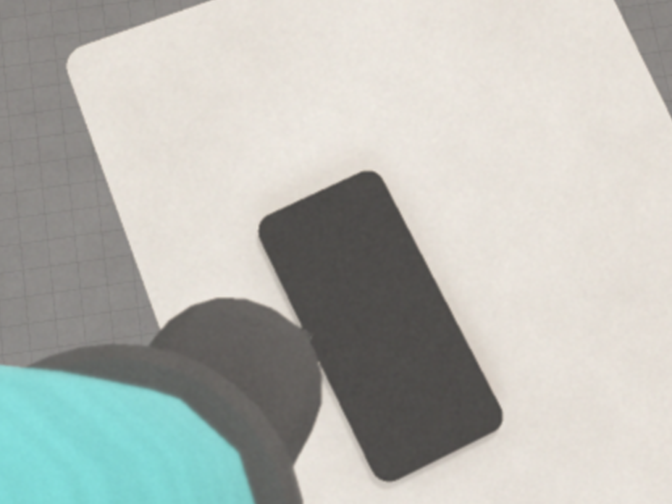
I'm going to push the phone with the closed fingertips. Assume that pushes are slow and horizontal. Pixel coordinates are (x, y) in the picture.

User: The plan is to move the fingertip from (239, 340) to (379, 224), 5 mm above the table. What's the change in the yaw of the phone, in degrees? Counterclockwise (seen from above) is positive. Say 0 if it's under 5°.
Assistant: -43
